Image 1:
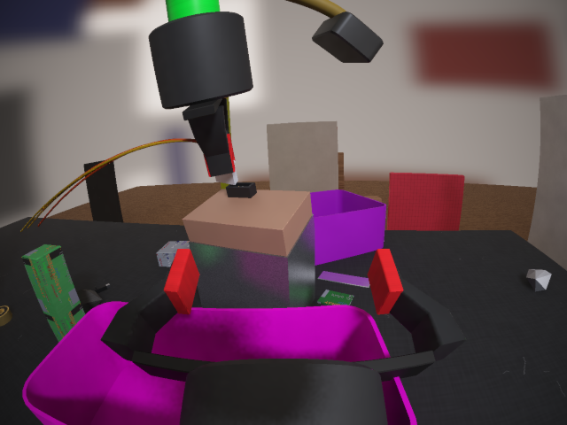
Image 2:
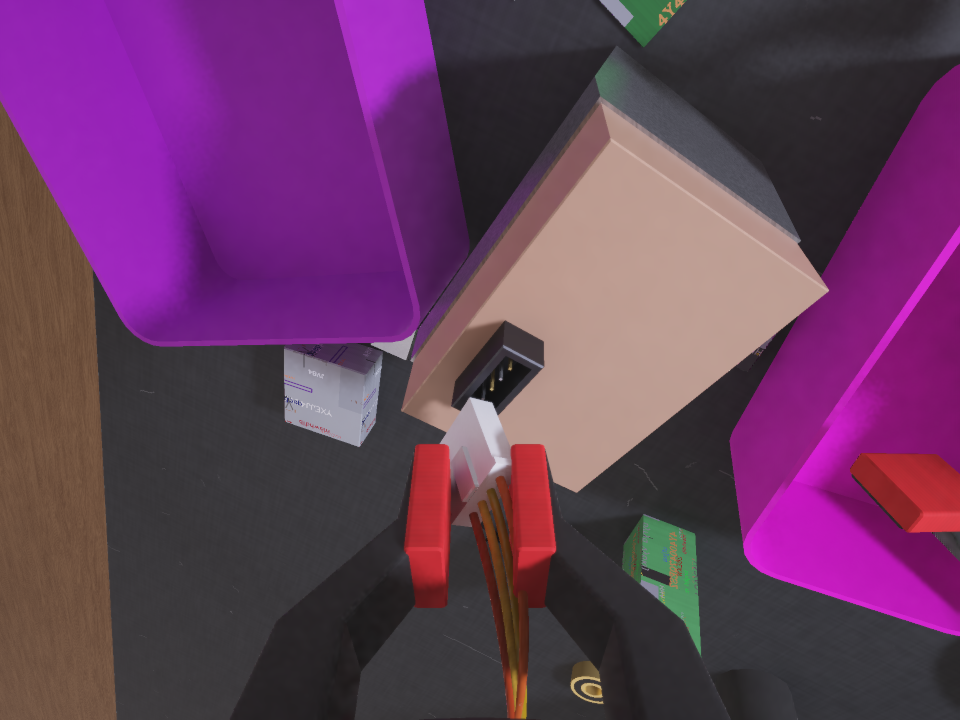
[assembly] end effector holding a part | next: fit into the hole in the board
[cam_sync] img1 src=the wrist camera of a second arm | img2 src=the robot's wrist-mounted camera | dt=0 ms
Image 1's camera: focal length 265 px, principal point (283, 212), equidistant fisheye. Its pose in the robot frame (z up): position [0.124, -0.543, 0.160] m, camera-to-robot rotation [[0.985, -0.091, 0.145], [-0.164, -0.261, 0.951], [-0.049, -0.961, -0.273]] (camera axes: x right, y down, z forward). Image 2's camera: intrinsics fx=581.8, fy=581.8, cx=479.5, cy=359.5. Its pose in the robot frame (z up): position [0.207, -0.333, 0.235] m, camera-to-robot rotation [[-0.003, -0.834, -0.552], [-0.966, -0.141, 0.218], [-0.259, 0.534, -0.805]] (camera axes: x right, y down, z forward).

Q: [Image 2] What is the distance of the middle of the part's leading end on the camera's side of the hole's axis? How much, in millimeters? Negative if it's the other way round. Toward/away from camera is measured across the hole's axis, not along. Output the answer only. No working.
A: -12.3
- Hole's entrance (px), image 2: (495, 388)
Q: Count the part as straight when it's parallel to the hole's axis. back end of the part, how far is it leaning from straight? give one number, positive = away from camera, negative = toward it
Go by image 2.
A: -3°
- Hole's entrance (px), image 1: (240, 184)
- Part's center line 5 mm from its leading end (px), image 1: (226, 177)
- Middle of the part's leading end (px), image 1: (227, 181)
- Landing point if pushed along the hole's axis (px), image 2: (463, 419)
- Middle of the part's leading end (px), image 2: (462, 427)
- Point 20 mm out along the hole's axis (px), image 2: (490, 450)
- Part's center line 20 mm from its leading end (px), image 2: (482, 486)
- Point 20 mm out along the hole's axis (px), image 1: (235, 163)
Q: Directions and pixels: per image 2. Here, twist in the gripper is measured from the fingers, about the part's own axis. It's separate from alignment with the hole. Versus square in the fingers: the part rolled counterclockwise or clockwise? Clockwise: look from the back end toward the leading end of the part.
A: Clockwise
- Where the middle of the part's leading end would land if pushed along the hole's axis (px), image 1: (227, 184)
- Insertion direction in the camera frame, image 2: [0.08, -0.64, 0.76]
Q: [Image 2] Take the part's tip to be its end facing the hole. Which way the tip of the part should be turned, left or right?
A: It should be turned to the right.
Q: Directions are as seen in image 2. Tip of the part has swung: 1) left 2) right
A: 1
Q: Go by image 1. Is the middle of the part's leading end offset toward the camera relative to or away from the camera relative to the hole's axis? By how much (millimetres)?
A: Away, 9.3 mm
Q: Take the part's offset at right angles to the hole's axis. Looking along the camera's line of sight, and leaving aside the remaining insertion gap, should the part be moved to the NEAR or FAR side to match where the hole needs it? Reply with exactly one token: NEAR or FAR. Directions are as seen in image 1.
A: NEAR
